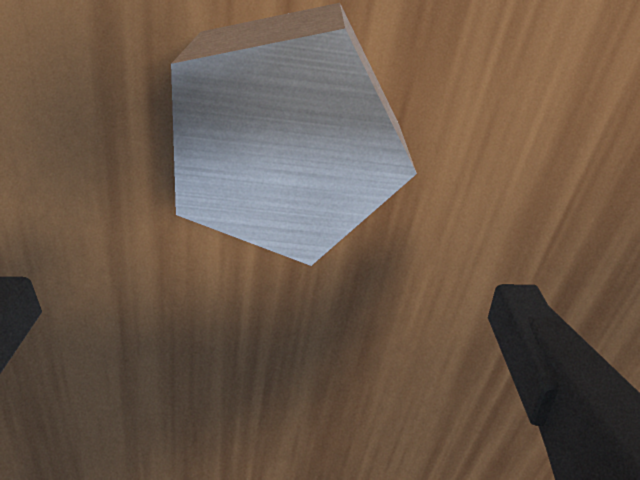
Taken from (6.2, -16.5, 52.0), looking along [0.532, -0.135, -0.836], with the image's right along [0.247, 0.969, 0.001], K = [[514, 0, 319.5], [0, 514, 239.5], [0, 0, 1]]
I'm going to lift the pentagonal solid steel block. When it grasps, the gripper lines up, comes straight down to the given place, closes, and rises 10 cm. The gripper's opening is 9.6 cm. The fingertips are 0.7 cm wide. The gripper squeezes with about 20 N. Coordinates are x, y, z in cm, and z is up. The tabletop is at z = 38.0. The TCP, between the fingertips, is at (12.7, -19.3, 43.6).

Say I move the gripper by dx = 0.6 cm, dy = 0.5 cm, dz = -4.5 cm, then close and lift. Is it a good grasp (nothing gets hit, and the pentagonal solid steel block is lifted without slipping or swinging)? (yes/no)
no

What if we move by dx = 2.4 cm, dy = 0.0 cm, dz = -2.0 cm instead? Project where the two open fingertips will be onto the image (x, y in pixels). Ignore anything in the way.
(120, 315) and (476, 320)

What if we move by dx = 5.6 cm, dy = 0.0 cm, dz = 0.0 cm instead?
(150, 452) and (505, 456)

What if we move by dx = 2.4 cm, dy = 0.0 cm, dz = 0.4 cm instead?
(86, 386) and (503, 391)

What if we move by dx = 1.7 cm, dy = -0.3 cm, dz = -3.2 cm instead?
(111, 271) and (451, 276)

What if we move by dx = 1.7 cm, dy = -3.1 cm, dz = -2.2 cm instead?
(6, 311) and (358, 316)

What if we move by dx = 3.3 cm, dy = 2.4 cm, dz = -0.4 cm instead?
(205, 366) and (594, 371)
